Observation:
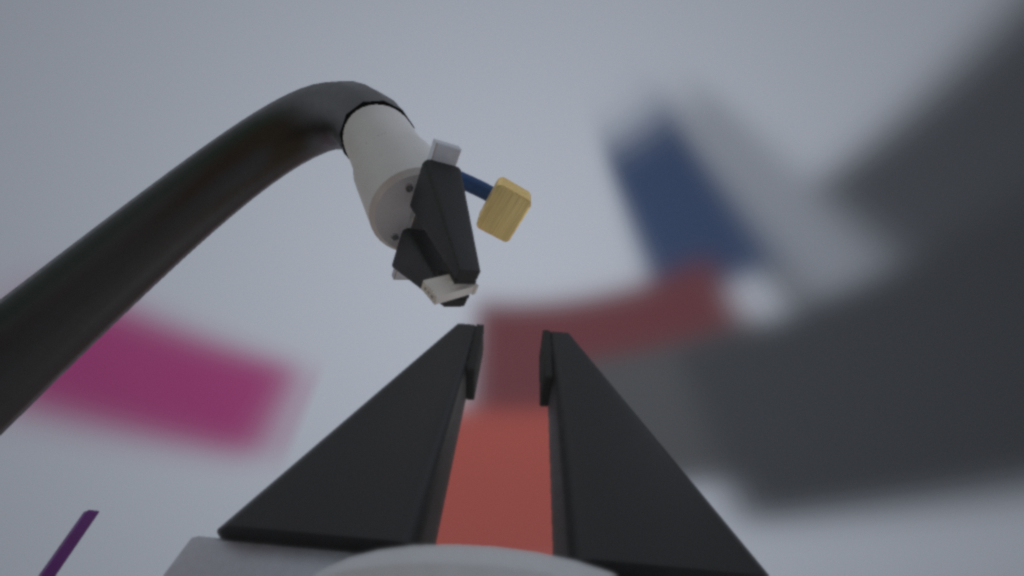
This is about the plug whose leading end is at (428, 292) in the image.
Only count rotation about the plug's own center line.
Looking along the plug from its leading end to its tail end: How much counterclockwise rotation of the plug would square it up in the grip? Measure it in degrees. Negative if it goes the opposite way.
0.5
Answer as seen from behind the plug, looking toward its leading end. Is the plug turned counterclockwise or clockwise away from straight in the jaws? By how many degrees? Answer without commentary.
Counterclockwise, 0.5 degrees
